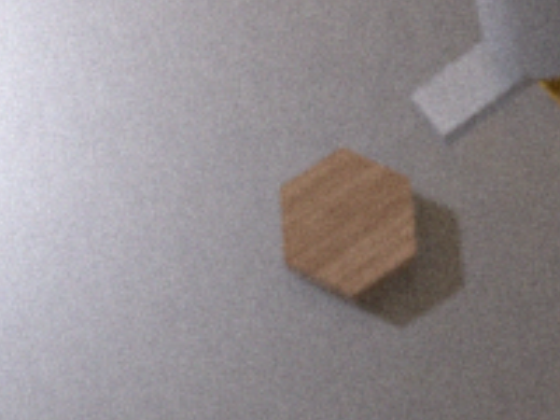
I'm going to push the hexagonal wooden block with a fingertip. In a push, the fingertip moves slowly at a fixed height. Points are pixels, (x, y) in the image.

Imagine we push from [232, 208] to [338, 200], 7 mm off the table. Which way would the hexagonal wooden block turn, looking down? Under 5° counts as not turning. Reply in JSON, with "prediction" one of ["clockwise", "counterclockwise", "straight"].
{"prediction": "clockwise"}
